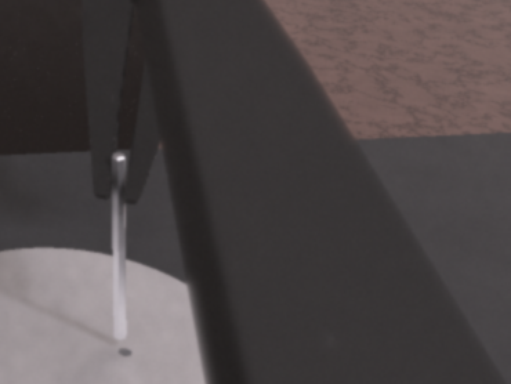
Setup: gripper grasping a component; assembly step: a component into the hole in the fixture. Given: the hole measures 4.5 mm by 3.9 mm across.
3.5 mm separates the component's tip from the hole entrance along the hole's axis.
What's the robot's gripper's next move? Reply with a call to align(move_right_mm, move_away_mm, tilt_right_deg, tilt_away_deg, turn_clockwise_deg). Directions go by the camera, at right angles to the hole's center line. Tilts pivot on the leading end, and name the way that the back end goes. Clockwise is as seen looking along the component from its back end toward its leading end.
align(2.0, -2.2, 6, 7, 0)
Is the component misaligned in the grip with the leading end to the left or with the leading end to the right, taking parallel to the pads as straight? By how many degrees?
5.6° right
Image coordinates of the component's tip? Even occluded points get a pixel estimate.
(119, 336)
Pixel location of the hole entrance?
(124, 352)
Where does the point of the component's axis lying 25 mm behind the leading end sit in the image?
(119, 263)
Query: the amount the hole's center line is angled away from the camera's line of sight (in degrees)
57.8
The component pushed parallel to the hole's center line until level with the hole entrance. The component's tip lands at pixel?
(118, 346)
